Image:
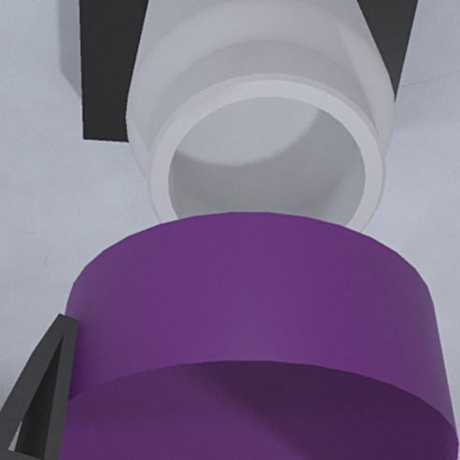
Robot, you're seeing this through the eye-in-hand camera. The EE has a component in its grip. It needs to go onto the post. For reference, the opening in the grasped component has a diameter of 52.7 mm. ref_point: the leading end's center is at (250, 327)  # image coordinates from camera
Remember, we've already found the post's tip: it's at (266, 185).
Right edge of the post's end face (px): (382, 176)
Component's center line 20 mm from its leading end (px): (248, 450)
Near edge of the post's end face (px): (260, 80)
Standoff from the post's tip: 47.1 mm
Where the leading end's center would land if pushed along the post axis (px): (242, 168)
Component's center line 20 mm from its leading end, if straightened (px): (255, 431)
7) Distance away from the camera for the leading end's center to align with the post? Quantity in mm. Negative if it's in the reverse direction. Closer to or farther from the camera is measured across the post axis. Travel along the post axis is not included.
4.8
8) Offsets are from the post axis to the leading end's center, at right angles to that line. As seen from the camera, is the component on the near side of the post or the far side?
near
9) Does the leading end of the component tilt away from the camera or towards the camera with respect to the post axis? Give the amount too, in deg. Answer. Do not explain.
Towards, 14.0°
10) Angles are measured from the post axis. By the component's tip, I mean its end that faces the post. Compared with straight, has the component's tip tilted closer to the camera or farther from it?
Closer to the camera.
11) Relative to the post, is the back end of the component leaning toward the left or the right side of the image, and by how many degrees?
Toward the left side, 3.3 degrees
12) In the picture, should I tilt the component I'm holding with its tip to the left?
Yes
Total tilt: 14.4°
